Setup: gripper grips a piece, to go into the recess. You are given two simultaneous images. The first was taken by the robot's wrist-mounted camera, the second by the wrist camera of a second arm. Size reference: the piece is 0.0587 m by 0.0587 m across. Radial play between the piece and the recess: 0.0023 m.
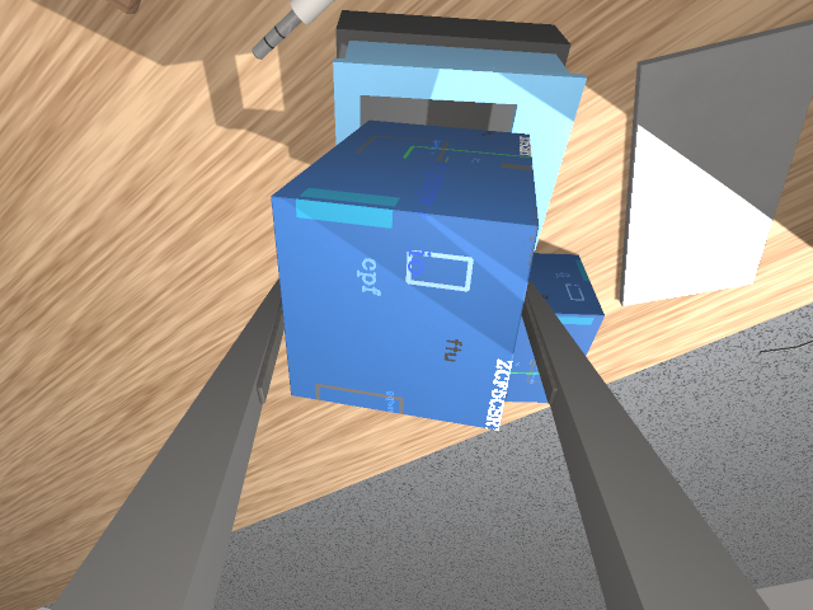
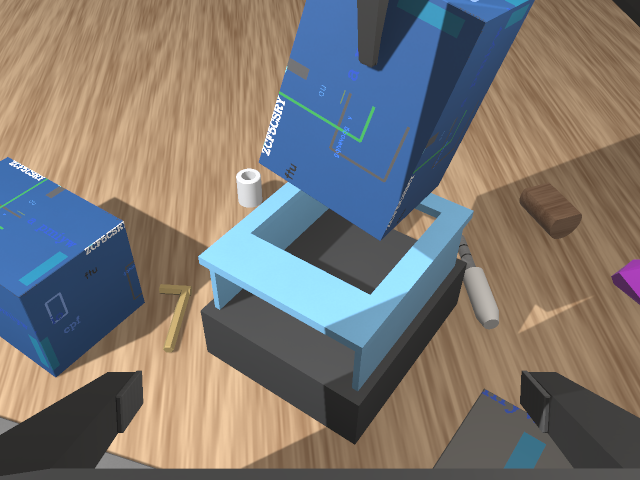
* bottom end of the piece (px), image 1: [441, 204]
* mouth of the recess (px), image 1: [431, 172]
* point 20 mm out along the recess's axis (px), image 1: [434, 196]
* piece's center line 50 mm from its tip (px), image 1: [420, 258]
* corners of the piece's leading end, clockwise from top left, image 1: [369, 119], [529, 133], [504, 278], [368, 261]
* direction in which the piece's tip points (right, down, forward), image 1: [0.19, -0.51, 0.84]
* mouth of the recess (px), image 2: [347, 222]
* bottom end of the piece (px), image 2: [353, 175]
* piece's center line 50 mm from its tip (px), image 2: [396, 69]
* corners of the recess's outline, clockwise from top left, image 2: [250, 233], [330, 164], [441, 212], [370, 294]
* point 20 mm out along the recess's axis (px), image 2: [350, 188]
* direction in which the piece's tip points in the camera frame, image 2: [-0.30, 0.73, 0.61]
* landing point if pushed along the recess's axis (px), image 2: [349, 227]
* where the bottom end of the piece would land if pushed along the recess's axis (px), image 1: [436, 167]
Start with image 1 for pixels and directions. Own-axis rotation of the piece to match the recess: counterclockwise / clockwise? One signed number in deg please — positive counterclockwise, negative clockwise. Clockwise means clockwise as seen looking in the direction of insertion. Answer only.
-2.1
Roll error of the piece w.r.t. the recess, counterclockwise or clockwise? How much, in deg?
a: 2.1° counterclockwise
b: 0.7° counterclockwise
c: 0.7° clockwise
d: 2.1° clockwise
a
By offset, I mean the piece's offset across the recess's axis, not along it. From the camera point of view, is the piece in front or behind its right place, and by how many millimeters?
In front, 1.9 mm
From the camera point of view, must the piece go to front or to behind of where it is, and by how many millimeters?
To behind, 1.9 mm
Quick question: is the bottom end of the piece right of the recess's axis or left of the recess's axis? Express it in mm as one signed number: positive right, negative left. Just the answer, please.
2.5
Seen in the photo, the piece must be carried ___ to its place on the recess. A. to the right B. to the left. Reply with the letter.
B
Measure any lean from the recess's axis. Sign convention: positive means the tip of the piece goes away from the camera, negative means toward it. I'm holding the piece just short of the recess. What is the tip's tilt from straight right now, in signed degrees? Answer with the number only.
13.8
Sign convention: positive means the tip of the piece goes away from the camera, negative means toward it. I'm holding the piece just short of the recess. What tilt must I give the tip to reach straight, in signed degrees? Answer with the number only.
-13.8
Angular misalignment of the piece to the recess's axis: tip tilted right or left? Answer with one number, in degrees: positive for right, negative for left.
9.6
